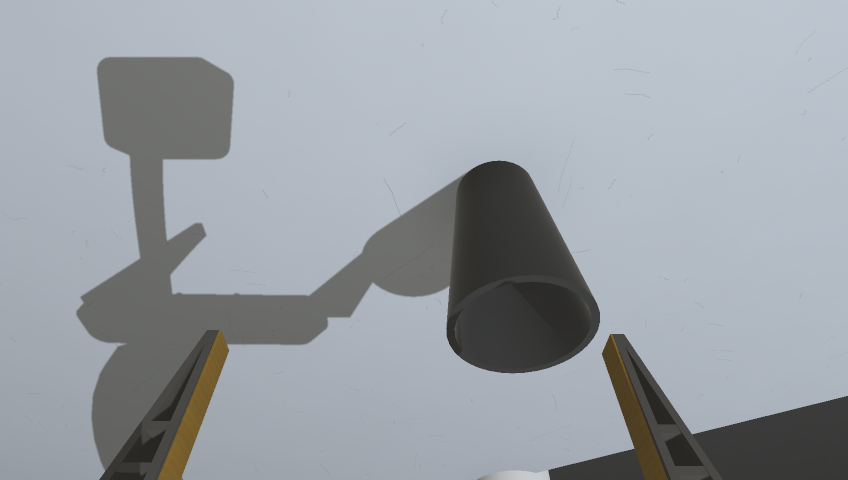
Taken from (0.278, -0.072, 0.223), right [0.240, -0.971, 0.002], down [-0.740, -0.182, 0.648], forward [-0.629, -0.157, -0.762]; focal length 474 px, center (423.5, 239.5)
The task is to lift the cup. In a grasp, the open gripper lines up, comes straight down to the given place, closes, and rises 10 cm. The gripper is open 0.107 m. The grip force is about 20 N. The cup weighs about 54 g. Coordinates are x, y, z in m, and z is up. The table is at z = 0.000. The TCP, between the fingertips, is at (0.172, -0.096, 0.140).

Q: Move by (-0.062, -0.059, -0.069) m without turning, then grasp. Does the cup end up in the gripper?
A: No.
